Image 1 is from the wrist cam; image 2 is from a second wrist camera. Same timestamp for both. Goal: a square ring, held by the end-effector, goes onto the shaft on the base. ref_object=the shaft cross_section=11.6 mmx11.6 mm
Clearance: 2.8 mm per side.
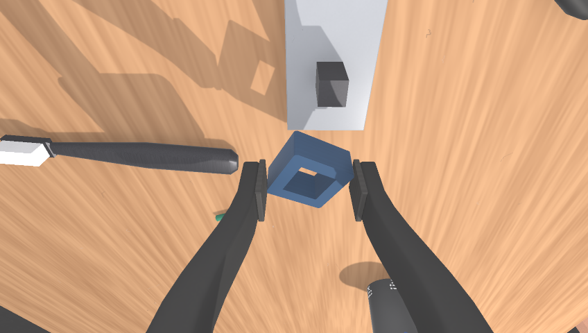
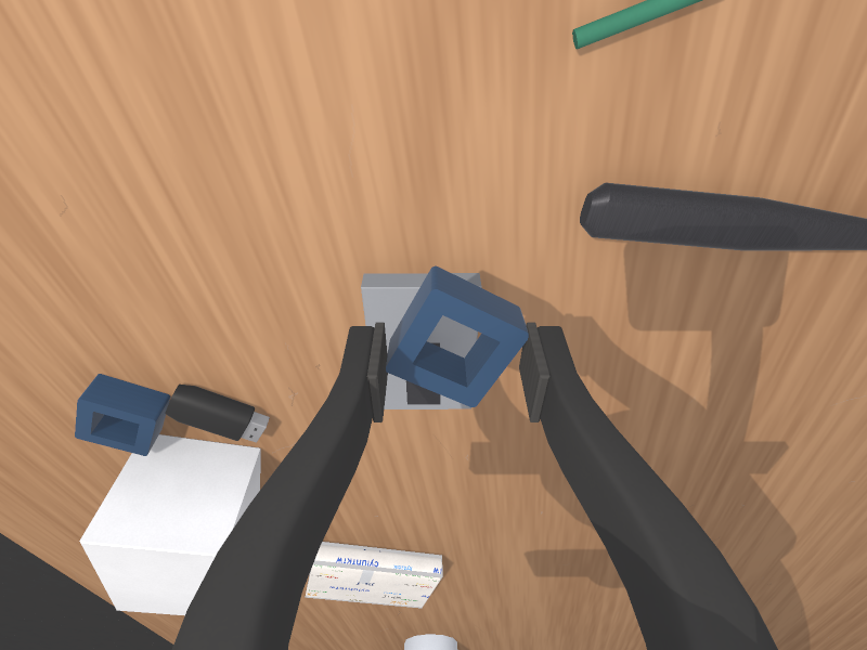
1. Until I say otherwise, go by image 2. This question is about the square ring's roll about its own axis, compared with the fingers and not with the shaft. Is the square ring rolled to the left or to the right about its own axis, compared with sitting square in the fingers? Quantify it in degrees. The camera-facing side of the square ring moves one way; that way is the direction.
28.1 degrees right

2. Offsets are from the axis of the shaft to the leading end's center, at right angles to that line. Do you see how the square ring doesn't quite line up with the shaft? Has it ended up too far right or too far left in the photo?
It's ended up too far right.

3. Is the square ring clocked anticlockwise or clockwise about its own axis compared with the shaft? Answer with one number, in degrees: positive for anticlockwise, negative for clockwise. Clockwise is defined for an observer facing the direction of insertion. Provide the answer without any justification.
-28.1

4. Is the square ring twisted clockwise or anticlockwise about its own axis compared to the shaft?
clockwise

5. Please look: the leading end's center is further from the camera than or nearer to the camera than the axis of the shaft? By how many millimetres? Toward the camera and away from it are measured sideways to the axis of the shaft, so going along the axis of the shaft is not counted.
32.1 mm nearer

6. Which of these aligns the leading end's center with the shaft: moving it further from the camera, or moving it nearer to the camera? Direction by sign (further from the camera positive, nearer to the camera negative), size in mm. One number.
32.1

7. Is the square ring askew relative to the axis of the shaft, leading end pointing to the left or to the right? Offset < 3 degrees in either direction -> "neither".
neither

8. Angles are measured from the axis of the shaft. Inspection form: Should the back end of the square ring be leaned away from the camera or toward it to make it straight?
The back end should be leaned 8.2° away from the camera.

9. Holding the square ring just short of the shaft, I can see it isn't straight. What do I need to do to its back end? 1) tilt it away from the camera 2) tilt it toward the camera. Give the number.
1
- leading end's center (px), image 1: [307, 160]
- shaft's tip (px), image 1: [332, 94]
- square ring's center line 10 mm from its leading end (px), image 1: [308, 177]
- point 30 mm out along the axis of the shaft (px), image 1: [342, 137]
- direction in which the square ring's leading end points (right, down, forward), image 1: [0.00, -0.75, 0.67]
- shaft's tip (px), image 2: [423, 393]
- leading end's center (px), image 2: [453, 325]
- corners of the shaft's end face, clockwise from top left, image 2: [406, 381], [440, 381], [440, 404], [407, 404]
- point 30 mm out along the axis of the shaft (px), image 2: [422, 471]
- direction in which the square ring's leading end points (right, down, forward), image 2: [0.00, -0.52, 0.85]
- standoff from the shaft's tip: 2.8 mm
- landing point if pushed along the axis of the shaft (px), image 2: [453, 319]
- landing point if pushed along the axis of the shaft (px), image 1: [307, 156]
